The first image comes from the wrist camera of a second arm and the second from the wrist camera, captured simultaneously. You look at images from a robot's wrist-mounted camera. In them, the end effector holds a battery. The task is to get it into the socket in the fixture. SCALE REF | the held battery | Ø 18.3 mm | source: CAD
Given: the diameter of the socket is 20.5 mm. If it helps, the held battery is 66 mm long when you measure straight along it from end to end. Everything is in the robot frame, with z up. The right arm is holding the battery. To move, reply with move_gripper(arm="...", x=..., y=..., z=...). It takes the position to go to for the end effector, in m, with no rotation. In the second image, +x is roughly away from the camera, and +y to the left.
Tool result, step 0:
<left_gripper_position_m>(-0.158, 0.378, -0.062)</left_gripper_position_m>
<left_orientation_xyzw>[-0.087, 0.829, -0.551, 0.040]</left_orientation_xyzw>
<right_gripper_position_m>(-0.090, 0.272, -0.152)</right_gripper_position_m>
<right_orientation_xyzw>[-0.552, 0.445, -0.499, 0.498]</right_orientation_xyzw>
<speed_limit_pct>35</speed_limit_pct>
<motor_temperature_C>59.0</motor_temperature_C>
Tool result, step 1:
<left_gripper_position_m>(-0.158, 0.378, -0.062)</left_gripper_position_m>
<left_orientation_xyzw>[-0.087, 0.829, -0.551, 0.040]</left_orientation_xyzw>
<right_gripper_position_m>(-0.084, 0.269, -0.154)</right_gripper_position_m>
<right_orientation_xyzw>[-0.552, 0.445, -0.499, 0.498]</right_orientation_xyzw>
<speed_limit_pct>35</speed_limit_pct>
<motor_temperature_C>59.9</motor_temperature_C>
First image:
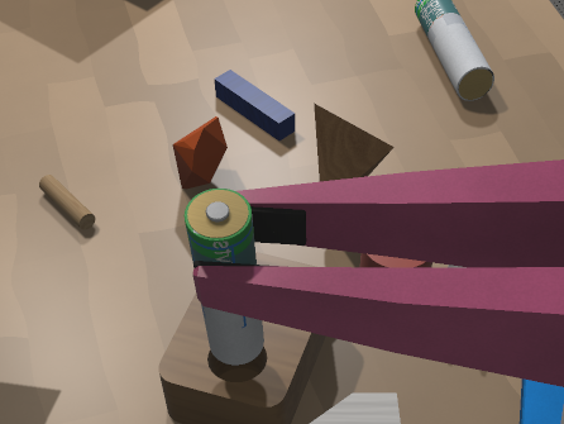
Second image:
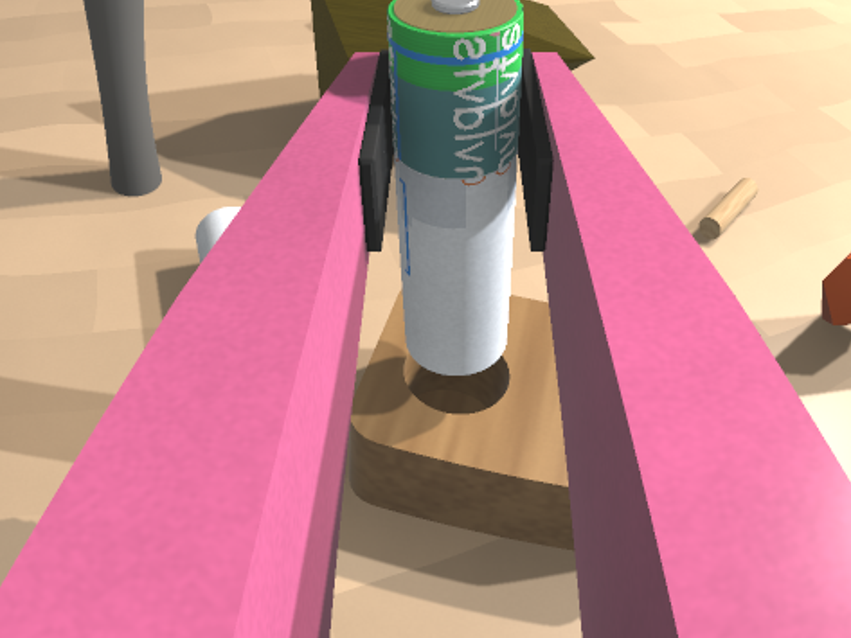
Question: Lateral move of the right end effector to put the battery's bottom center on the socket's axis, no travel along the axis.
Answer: move_gripper(arm="right", x=-0.083, y=0.268, z=-0.154)

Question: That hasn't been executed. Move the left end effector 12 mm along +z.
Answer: move_gripper(arm="left", x=-0.158, y=0.378, z=-0.050)

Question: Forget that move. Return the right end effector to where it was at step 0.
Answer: move_gripper(arm="right", x=-0.090, y=0.272, z=-0.152)
